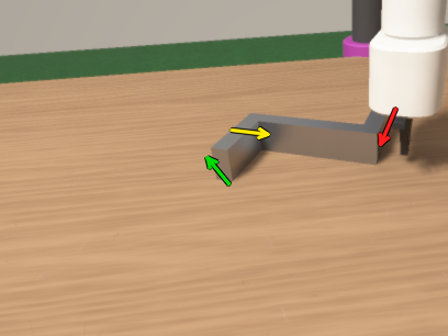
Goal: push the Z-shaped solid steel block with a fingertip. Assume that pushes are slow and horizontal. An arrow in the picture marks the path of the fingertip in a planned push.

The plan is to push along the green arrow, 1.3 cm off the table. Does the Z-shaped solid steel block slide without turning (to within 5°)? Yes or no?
No
